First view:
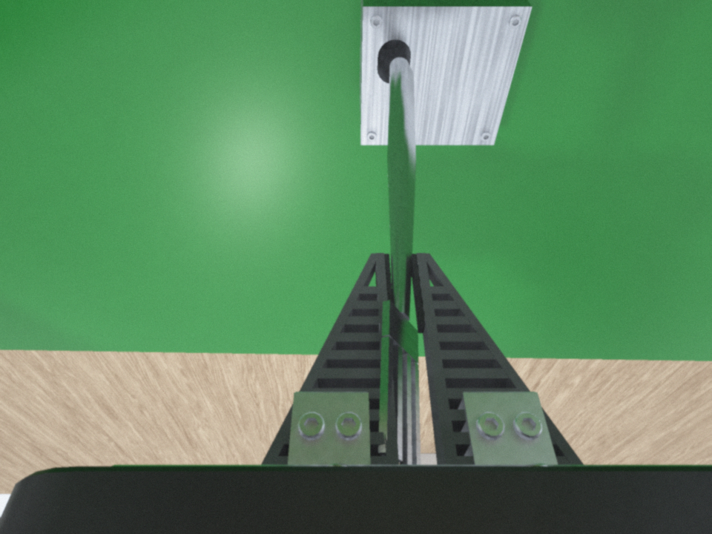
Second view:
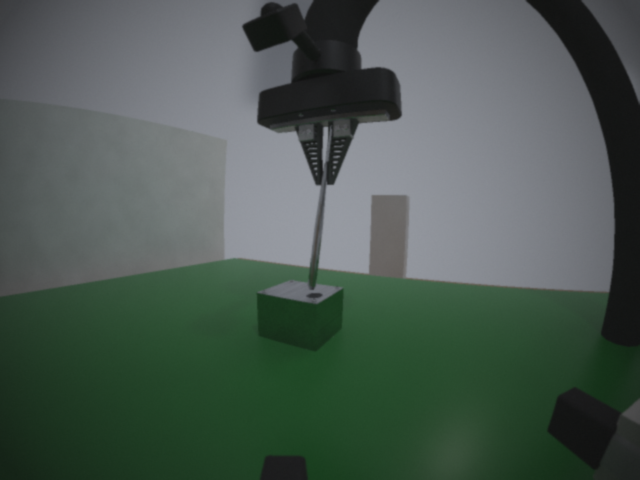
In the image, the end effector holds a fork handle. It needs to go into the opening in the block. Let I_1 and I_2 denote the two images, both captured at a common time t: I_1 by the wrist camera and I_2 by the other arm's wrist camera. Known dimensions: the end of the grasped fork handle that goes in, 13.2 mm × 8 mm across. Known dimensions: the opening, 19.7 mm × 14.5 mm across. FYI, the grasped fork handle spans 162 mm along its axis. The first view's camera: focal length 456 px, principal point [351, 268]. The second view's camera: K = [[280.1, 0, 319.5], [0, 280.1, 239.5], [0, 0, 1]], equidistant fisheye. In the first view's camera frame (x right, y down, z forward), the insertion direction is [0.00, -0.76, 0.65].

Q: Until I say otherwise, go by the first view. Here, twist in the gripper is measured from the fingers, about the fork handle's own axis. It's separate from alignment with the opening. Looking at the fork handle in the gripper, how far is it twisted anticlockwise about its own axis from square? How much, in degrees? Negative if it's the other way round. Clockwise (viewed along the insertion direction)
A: 30

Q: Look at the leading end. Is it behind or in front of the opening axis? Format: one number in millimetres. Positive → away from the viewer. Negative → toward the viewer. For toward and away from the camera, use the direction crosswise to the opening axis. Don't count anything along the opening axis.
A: -1

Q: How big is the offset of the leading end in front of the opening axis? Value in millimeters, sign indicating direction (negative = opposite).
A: 1

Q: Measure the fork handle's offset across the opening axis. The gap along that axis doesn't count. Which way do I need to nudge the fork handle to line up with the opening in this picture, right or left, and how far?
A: Left, 3 mm

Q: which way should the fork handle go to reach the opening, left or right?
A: left

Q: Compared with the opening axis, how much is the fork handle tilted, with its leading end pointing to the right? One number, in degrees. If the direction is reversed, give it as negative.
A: 5

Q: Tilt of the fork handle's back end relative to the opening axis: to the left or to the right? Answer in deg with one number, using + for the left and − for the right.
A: 5

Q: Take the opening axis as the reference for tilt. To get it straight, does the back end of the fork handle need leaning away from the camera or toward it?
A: Toward the camera

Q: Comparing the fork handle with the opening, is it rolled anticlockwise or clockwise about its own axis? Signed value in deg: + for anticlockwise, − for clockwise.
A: 30

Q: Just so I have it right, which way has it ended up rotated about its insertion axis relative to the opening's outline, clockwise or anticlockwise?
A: Anticlockwise
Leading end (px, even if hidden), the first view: [401, 66]
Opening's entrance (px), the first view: [393, 62]
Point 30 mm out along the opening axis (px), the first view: [398, 97]
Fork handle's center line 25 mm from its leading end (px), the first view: [401, 101]
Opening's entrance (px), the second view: [314, 295]
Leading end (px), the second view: [311, 289]
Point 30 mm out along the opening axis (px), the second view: [315, 265]
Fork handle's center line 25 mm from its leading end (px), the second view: [314, 264]
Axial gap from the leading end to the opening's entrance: 6 mm
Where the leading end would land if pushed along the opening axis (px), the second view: [311, 295]
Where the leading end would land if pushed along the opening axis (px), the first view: [400, 59]
